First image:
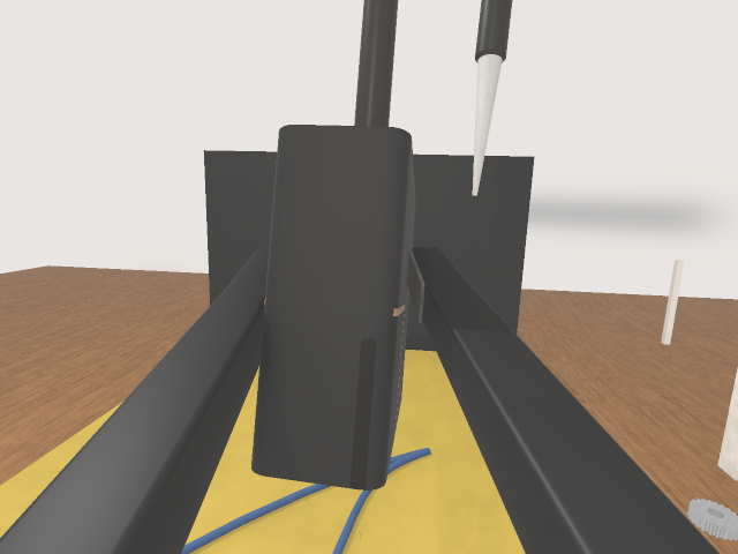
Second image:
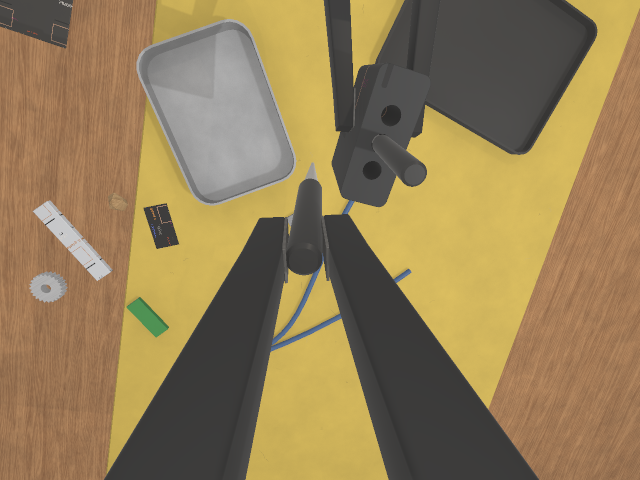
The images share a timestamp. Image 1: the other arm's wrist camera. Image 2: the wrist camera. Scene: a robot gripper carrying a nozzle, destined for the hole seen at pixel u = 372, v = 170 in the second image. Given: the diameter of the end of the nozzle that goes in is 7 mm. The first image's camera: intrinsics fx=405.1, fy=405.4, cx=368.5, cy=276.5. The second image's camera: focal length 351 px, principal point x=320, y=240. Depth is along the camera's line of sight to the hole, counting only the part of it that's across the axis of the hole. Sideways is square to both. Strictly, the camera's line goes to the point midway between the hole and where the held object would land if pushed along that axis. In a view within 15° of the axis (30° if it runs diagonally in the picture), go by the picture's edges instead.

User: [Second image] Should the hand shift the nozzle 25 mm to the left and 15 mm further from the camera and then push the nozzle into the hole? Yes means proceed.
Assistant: No. That move goes the wrong way. Tilt the nozzle's tail end 3° to the right, pivoting on its tip. Shift the nozzle 25 mm to the right and 15 mm further from the camera. Then guide it straight in.
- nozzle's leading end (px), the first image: x=474, y=195
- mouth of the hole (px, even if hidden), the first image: x=373, y=190
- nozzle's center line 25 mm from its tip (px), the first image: x=484, y=112
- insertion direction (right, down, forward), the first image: [-0.08, 1.00, -0.03]
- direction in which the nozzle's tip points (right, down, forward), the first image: [-0.12, 0.99, -0.04]
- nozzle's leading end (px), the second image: x=312, y=163
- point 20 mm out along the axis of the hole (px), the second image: x=380, y=181
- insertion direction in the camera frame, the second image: [-0.04, -0.43, 0.90]
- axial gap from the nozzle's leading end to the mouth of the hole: 1 mm
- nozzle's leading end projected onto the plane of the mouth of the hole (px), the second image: x=312, y=163
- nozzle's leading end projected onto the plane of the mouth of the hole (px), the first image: x=474, y=198
